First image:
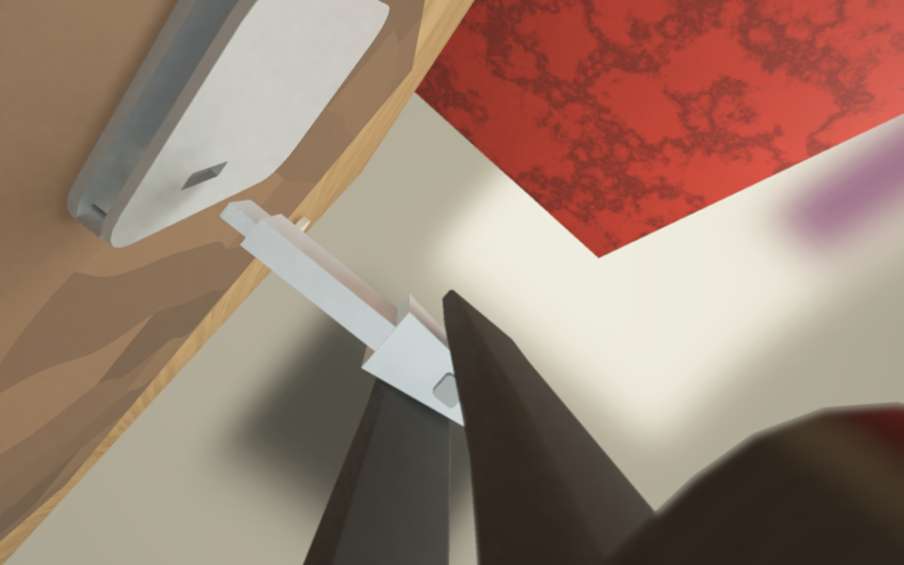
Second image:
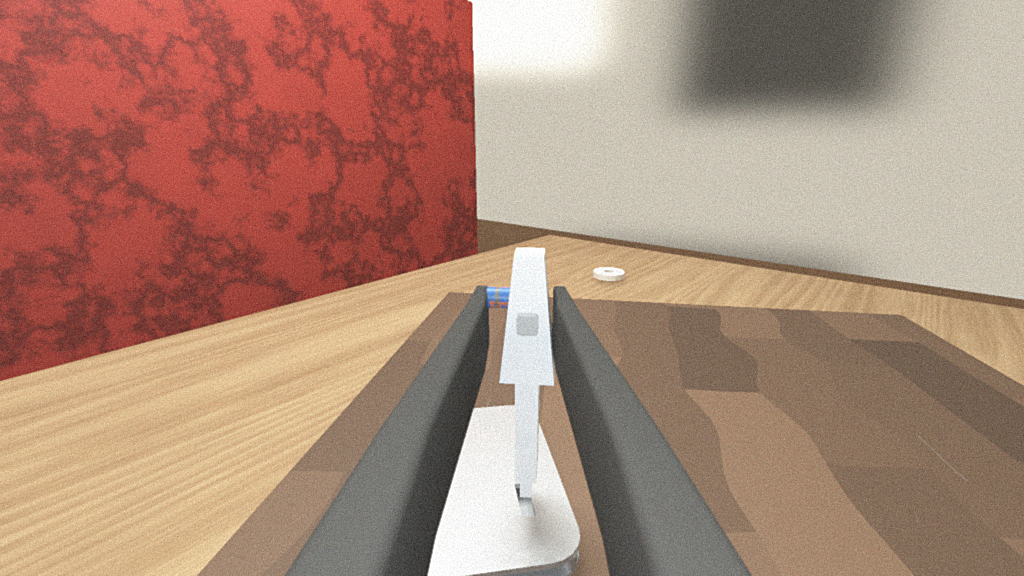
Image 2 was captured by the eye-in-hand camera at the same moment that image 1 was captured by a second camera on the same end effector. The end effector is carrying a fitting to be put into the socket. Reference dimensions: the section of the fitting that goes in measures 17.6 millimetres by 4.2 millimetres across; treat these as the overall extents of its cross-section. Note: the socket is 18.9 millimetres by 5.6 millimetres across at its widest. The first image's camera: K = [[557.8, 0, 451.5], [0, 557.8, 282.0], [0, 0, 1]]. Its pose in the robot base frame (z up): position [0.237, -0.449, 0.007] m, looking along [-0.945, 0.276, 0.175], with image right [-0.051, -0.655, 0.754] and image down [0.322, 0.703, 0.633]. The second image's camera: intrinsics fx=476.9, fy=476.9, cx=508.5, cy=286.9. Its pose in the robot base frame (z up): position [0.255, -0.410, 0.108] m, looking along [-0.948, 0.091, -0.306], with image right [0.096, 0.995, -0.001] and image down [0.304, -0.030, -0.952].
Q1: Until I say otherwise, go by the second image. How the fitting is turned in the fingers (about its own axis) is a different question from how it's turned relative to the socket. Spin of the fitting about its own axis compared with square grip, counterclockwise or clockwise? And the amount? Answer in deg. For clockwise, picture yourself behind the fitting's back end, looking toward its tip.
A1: 4 deg clockwise

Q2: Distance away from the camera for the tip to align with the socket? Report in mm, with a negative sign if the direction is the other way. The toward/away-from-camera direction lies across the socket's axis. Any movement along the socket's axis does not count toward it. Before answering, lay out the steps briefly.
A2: The second image: tip at (526,482), socket at (524,499)
The first image: tip at (235,207), socket at (205,175)
Let g be the gap along the axis, d the offset away from the second image's camera, and s the offset to the right in the second image
s ≈ 0.8 mm
In the second image it looks 6.2 mm out along the axis: 0.75 g + 0.67 d = 6.2
In the first image it looks 9.9 mm out along the axis: 0.97 g + 0.24 d + 0.07 s = 9.9
Solving: g = 10.9 mm, d = -2.9 mm
Final answer: 2.9

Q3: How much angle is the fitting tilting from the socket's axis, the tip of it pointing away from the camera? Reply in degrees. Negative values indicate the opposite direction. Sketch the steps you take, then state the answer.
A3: If it were straight, the fitting would be seen about 50° from end-on
It's seen about 50° from end-on
Its back end leans 50 - 50 = 0°
Final answer: 0

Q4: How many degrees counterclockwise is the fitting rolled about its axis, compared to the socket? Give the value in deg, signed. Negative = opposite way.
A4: -14
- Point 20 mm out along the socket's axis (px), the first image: (270,226)
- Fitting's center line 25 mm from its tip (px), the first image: (315,270)
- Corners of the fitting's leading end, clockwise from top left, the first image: (229,202), (249,199), (240,211), (219,215)
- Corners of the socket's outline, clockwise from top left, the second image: (513,483), (526,482), (536,516), (522,517)
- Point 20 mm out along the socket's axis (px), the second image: (525,457)
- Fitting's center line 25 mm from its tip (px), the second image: (527,426)
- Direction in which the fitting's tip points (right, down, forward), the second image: [0.00, 0.95, 0.31]
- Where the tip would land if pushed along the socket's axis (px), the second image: (526,504)
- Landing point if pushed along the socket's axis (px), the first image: (199,177)

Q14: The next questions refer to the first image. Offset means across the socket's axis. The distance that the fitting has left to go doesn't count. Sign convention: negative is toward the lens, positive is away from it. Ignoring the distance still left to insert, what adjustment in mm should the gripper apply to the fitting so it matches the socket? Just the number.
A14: 2.7

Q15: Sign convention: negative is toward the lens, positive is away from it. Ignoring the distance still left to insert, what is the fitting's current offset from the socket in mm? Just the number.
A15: -2.7
